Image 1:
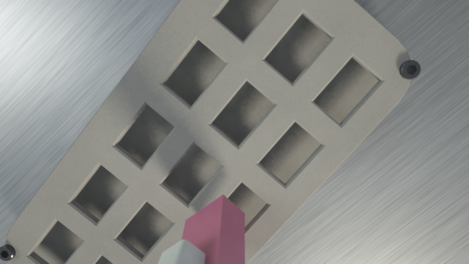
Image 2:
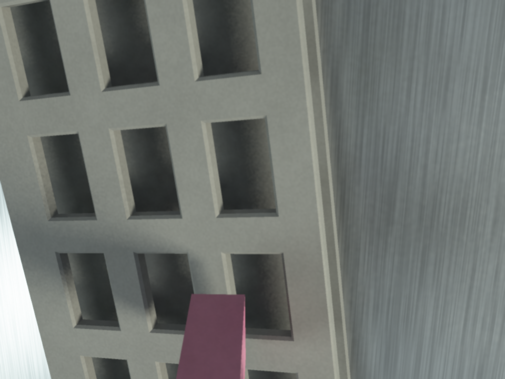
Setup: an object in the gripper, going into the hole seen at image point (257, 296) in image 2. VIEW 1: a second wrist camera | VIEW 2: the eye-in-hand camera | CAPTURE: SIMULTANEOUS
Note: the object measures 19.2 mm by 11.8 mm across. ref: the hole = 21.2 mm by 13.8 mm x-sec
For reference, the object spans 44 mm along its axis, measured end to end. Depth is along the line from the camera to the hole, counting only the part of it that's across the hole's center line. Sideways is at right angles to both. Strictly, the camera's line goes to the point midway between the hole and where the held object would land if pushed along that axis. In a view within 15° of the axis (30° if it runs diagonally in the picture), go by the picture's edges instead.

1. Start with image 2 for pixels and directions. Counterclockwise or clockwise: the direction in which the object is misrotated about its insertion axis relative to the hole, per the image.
clockwise
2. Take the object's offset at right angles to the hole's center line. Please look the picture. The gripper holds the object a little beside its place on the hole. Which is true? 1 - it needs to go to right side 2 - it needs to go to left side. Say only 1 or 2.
1
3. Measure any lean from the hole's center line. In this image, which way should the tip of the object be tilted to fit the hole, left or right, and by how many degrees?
Right, 20.2 degrees
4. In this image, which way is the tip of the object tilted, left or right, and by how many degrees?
Left, 20.2 degrees
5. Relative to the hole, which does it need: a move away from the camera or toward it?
toward
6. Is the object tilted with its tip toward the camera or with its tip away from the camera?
It's tilted 2.4° with its tip toward the camera.
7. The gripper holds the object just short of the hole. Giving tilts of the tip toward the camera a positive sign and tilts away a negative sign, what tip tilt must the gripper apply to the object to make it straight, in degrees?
-2.4°
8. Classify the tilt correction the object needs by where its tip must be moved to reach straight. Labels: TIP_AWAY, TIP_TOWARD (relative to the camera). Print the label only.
TIP_AWAY
